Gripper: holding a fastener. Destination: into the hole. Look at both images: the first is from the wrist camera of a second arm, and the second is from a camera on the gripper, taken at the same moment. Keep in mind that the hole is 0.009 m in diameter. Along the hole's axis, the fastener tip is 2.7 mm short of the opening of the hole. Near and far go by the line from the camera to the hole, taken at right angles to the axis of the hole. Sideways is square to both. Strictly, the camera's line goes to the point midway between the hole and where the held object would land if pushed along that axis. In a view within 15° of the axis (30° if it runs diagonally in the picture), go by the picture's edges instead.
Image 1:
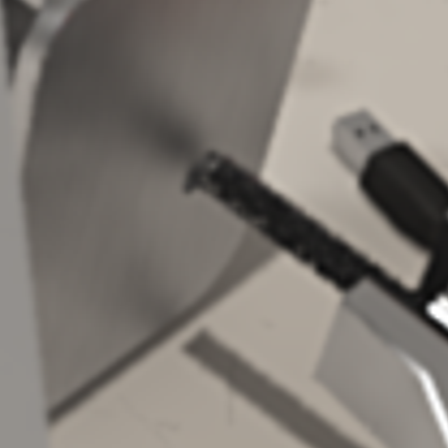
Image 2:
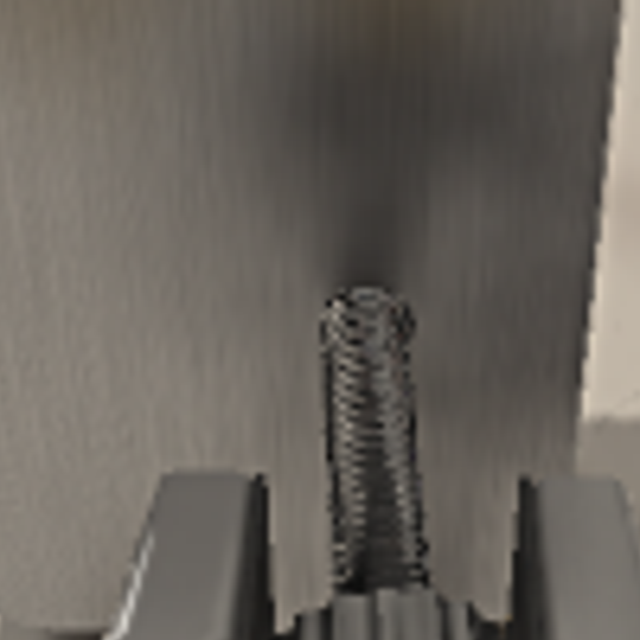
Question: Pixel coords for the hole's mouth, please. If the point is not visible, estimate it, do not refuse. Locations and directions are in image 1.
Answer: [200, 172]
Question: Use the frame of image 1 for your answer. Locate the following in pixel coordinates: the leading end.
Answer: [213, 171]
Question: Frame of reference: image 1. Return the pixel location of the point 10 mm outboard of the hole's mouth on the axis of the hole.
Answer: [245, 206]
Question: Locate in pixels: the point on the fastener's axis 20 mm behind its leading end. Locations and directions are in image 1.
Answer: [311, 242]
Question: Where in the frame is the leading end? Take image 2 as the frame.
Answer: [362, 317]
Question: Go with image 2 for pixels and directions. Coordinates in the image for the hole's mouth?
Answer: [367, 325]
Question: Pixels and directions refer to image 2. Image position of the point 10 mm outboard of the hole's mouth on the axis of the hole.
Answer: [365, 389]
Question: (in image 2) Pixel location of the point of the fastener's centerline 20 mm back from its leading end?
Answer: [372, 466]
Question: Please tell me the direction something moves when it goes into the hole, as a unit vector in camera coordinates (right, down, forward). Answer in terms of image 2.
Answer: [0.01, -0.73, 0.68]
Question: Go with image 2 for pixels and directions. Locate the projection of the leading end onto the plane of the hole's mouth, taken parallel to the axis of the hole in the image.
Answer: [362, 301]
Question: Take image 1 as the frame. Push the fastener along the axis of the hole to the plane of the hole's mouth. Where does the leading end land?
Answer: [201, 161]
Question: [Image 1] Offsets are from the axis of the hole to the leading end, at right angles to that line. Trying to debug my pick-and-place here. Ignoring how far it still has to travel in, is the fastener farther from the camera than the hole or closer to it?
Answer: Closer
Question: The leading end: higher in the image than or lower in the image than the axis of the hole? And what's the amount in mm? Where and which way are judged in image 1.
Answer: Higher, 1.5 mm
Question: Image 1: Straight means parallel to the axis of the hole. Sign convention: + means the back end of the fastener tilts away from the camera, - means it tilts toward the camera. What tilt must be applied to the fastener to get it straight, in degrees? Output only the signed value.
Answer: -5
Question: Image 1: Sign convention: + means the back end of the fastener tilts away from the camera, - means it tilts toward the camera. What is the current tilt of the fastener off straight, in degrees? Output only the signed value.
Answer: +5
